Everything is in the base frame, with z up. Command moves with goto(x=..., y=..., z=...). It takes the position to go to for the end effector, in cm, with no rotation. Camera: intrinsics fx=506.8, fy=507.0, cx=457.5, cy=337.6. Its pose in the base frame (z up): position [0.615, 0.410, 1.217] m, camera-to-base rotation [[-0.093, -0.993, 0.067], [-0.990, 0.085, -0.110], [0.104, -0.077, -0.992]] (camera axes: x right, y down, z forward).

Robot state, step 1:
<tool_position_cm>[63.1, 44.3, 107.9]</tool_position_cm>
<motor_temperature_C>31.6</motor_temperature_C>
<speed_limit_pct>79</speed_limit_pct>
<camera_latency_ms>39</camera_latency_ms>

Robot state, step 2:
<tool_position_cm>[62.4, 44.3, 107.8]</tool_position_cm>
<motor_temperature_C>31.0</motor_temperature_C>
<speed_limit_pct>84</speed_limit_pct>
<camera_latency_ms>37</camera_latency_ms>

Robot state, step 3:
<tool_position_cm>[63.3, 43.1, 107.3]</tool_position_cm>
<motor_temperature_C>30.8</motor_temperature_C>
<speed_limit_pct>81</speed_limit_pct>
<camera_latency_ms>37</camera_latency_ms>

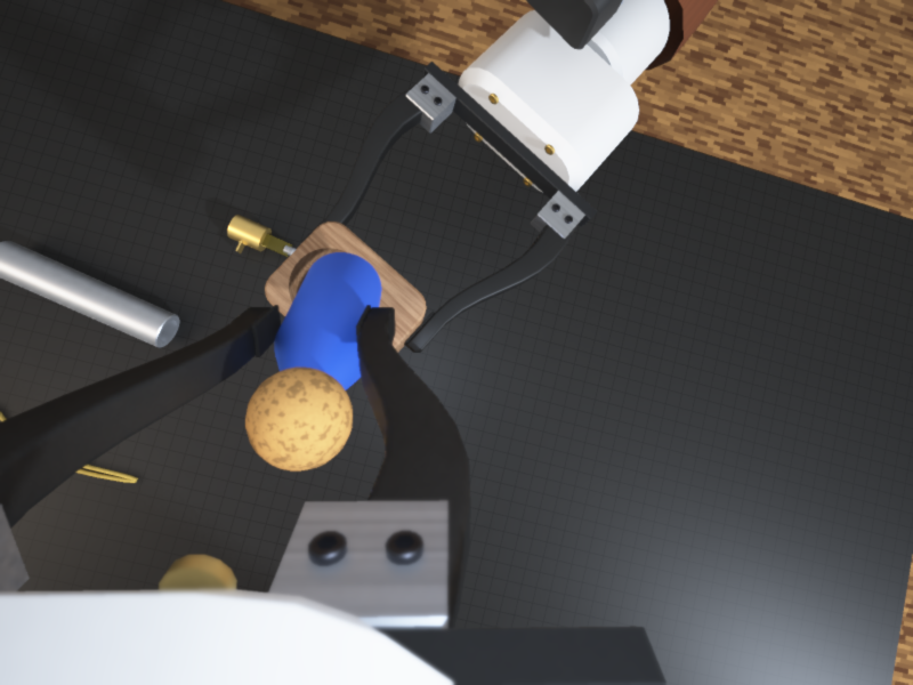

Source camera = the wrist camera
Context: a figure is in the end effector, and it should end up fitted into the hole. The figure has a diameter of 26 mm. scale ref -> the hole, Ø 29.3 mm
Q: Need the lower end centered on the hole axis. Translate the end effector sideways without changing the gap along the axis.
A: goto(x=63.6, y=43.8, z=107.3)

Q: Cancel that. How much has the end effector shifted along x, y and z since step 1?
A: [0.2, -1.2, -0.6]
